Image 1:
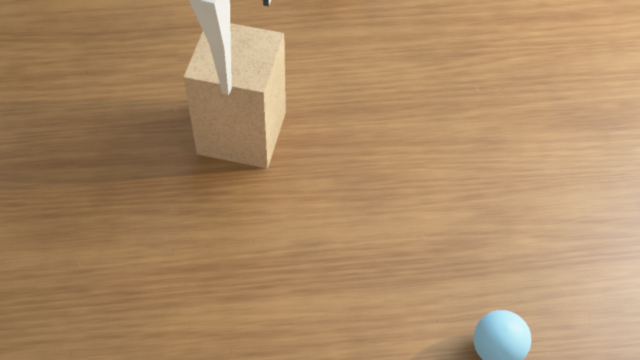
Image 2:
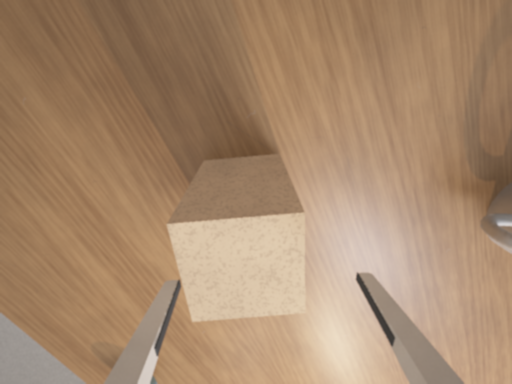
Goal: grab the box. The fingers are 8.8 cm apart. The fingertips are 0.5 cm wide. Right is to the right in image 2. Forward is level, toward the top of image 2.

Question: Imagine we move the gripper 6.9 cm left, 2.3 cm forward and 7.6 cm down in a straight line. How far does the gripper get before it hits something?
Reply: About 4.1 cm
